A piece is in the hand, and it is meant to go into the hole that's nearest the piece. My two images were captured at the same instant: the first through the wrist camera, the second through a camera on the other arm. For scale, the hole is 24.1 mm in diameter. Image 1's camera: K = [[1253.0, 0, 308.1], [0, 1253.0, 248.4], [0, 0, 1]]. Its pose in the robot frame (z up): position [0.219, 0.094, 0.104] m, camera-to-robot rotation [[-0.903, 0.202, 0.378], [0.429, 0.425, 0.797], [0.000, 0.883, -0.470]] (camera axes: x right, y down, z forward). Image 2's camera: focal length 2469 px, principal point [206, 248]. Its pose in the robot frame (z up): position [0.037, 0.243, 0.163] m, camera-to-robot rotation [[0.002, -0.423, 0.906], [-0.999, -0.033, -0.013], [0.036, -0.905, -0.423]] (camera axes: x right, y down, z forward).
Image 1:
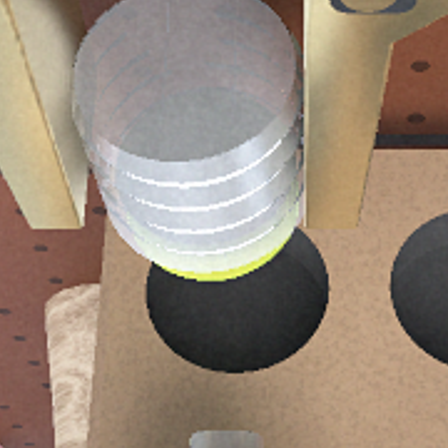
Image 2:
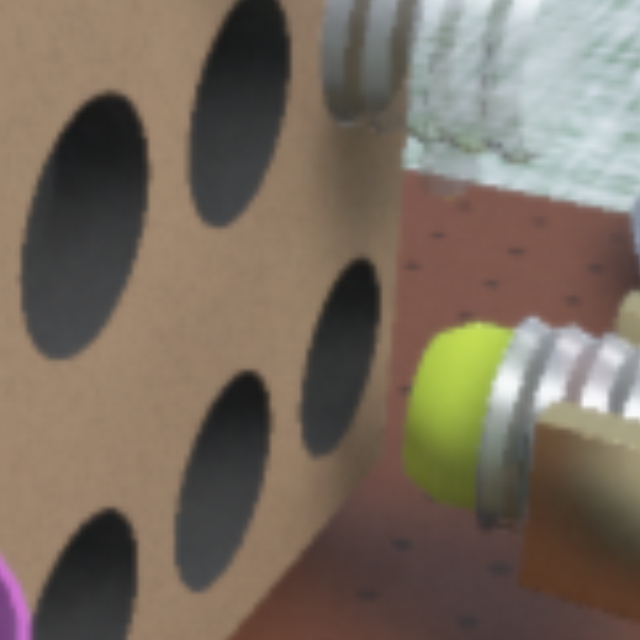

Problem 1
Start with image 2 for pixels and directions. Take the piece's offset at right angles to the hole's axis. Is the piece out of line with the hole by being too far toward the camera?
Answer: No

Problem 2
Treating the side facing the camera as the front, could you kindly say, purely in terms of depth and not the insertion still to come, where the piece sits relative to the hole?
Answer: Behind it

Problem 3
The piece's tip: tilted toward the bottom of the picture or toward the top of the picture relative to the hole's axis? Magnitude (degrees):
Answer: 1° down

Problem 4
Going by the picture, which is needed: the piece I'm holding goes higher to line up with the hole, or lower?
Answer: higher
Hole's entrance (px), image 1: [237, 287]
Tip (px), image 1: [217, 219]
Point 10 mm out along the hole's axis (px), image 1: [233, 252]
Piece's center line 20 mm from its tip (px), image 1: [198, 130]
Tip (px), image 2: [427, 405]
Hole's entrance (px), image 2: [341, 357]
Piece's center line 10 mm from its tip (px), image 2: [510, 424]
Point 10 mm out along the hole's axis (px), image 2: [422, 377]
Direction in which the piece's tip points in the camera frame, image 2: [-0.92, -0.20, 0.34]
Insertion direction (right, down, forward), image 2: [-0.90, -0.21, 0.38]
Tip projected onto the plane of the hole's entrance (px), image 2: [346, 384]
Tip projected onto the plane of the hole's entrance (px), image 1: [222, 257]
